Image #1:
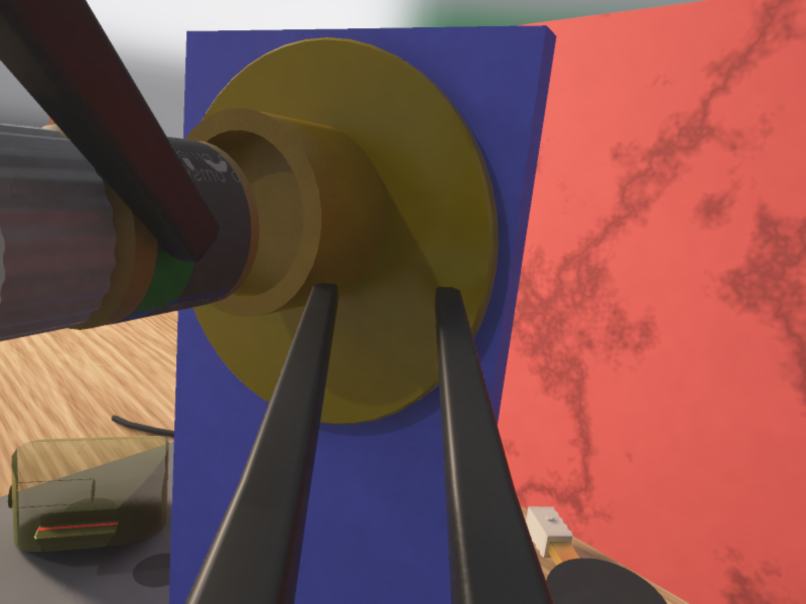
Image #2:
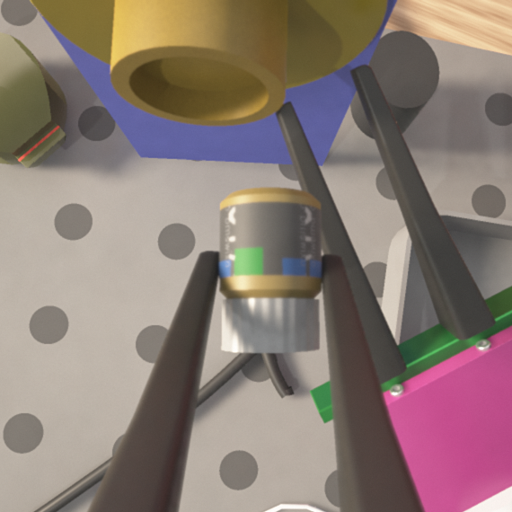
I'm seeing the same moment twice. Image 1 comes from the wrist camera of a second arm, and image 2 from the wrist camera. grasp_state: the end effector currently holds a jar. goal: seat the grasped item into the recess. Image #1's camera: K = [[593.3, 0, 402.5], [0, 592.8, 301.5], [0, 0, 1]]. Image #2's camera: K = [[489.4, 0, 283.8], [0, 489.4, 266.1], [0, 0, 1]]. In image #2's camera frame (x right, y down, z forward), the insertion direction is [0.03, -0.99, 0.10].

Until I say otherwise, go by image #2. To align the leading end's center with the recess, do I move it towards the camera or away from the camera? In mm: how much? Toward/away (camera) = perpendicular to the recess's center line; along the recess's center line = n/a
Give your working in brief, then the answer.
Image #2: leading end at (270,197), recess at (200,92)
Image #1: leading end at (204,223), recess at (237,215)
Let g be the gap along the axis, d the offset away from image #2's camera, and s the offset to the right in image #2
s ≈ 18.8 mm
In image #2 it looks 23.0 mm out along the axis: 0.91 g + 0.42 d - 0.03 s = 23.0
In image #1 it looks 1.2 mm across the axis (down is positive): 0.98 d + 0.18 s = 1.2
Solving: g = 26.9 mm, d = -2.2 mm
Final answer: 2.2 mm away
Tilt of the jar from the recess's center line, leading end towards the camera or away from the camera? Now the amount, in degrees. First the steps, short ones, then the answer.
If it were straight, the jar would be seen about 76° from end-on
It's seen about 77° from end-on
Its tail end leans 77 - 76 = 1° away from the camera, so its leading end points towards the camera
Final answer: 1 deg towards
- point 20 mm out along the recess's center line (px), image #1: (158,215)
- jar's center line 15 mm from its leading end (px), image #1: (123,227)
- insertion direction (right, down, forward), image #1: [0.47, -0.13, 0.87]
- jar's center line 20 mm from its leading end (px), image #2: (270,277)
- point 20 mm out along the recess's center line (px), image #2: (196,168)
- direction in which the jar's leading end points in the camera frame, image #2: [0.00, -1.00, 0.09]
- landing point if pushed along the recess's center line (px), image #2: (273,94)
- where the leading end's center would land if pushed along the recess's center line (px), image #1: (309,221)
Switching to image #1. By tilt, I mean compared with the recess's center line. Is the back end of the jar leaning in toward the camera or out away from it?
toward
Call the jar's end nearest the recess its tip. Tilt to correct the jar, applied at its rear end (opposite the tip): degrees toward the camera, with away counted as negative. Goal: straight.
-2°
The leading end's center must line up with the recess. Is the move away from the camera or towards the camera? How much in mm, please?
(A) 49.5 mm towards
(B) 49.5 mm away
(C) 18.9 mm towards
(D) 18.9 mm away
D
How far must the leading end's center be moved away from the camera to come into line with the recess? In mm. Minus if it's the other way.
18.9
